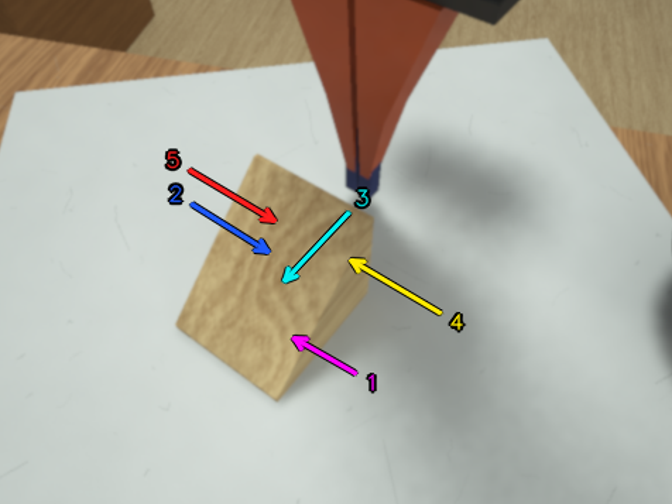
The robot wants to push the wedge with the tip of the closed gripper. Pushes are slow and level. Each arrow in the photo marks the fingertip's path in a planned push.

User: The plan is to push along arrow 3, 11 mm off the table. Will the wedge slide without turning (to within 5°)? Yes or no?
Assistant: Yes
